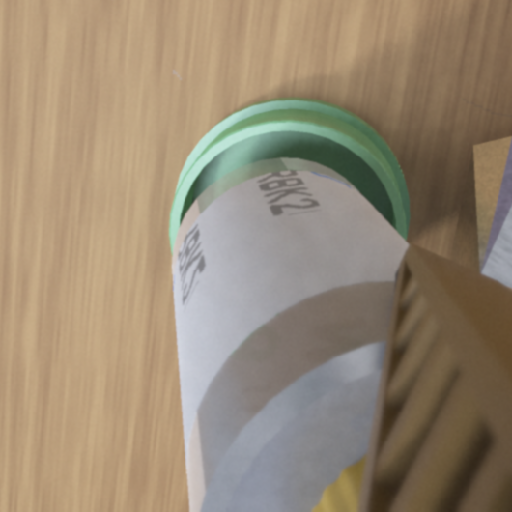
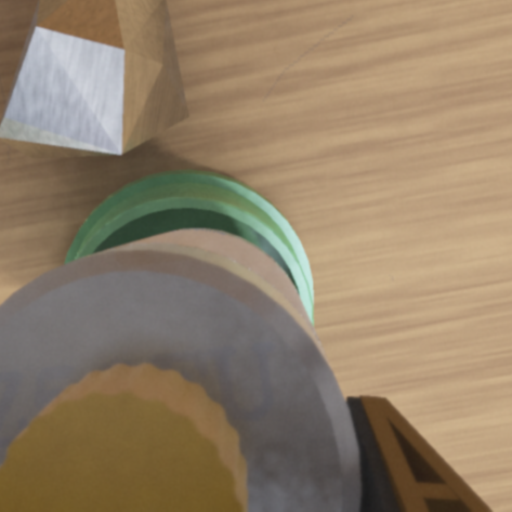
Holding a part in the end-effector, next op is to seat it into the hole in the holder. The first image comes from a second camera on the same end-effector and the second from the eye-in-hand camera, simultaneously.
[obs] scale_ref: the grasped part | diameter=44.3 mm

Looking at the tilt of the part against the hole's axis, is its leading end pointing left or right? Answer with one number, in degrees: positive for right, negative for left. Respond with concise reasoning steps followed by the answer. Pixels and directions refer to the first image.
Leading end at (277,253)
50 mm back along its center line: (332,374)
If it were straight, that would be at (246,383)
The difference has a component of 82.4 px right
At about 6.6 px/mm, that's 82.4 / 6.6 = 12.5 mm
Its back end leans asin(12.5 / 50) = 14° that way, so its leading end points left
=> -14
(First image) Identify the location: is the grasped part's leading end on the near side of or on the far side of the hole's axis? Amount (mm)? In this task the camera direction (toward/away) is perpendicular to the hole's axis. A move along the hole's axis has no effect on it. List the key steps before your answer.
The first image: leading end at (277,253), hole at (289,235)
The second image: leading end at (198,339), hole at (185,322)
Let g be the gap along the axis, d the offset away from the first image's camera, and s the offset to the right in the first image
s ≈ -1.6 mm
In the first image it looks 4.2 mm out along the axis: 0.37 g + 0.93 d + 0.01 s = 4.2
In the second image it looks 3.2 mm out along the axis: 0.38 g - 0.12 d - 0.92 s = 3.2
Solving: g = 5.3 mm, d = 2.4 mm
=> 2.4 mm to the far side
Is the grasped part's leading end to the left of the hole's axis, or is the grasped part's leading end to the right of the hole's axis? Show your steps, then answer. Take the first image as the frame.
Leading end at (277,253), hole at (289,235)
Gap along the axis ≈ 5.3 mm
Pushed straight in, it lands at (280,244)
Its miss has a component of 7.0 px left
Scale that way ≈ 4.45 px/mm
Offset = 7.0 / 4.45 = 1.6 mm
=> Left
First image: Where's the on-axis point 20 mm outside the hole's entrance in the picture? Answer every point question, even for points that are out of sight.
(281,272)
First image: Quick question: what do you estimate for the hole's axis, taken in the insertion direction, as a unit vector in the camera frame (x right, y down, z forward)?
[-0.07, -0.23, 0.97]
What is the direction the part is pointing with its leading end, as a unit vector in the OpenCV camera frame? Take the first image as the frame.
[-0.33, -0.23, 0.92]
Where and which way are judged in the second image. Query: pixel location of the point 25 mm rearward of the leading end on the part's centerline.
(187,363)
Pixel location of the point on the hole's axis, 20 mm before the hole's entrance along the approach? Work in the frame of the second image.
(185,365)
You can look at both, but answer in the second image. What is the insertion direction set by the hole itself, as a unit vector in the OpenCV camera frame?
[0.01, -0.11, 0.99]
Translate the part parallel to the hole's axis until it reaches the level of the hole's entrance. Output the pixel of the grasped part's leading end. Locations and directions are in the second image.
(198,328)
